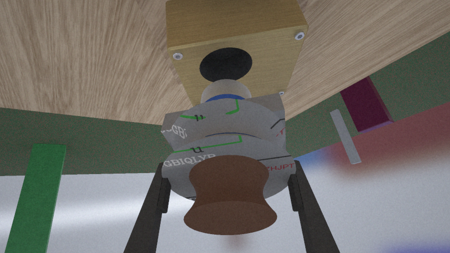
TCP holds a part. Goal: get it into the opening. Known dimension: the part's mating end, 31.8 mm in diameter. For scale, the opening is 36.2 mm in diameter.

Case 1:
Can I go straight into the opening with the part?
No. Swing the part's tail end 5 deg to the right and 21 deg away from the viewer, pivoting on its leading end. Shift the part 4 mm to the right. Then push it straight in.
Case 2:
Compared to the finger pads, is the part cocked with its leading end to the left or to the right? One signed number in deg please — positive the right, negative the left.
-1
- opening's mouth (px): [226, 67]
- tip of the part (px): [226, 99]
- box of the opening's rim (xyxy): [199, 47, 252, 83]
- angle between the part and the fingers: 8 deg
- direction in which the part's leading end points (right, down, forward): [-0.02, -0.70, 0.71]
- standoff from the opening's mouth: 24 mm
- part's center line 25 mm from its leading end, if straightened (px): [232, 135]
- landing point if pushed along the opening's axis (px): [221, 69]
